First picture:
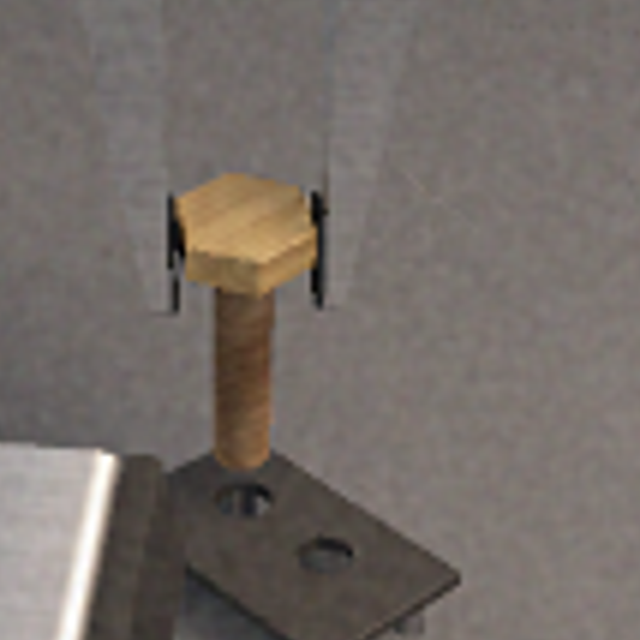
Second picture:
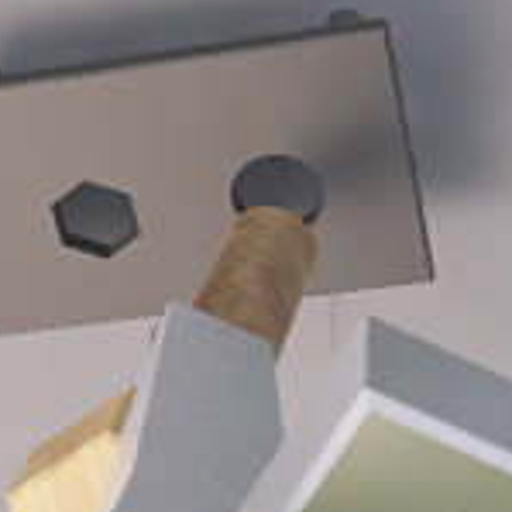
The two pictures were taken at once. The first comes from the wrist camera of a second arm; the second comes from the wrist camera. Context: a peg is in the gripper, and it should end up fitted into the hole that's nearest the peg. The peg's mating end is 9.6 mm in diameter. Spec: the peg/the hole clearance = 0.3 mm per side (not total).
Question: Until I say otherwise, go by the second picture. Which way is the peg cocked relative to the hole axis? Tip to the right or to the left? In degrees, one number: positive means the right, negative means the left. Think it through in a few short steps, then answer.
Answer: Tip at (273, 243)
10 mm back along its center line: (252, 292)
If it were straight, that would be at (267, 299)
The difference has a component of 15.5 px to the left
At about 10.25 px/mm, that's 15.5 / 10.25 = 1.5 mm
Its back end leans asin(1.5 / 10) = 9° that way, so its tip points to the right
Answer: +9
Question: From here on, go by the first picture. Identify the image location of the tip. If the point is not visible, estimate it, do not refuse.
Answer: (241, 453)
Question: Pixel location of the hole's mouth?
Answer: (242, 499)
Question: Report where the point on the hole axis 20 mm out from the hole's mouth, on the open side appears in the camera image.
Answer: (241, 402)
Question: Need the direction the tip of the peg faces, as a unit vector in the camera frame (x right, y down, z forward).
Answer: [-0.07, 0.67, 0.74]
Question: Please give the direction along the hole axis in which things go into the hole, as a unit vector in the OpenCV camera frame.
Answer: [-0.04, 0.78, 0.63]
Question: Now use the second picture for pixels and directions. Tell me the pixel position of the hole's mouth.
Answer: (277, 195)
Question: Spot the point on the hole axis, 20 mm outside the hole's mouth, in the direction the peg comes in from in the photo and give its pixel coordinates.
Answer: (264, 303)
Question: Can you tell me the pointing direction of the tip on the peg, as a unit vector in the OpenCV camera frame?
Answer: [0.22, -0.39, 0.89]
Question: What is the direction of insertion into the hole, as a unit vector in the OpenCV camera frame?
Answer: [0.08, -0.45, 0.89]
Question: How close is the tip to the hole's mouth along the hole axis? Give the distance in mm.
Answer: 9.5 mm
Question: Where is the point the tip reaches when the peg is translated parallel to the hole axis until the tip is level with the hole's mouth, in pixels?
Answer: (279, 194)
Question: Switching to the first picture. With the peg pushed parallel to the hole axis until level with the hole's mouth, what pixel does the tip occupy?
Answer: (241, 498)
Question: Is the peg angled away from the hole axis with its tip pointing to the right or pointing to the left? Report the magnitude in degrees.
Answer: left, 1°
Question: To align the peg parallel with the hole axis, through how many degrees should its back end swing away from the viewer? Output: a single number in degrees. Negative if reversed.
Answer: +9
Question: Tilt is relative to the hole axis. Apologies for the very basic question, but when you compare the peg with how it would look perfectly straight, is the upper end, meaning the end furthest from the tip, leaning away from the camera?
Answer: No
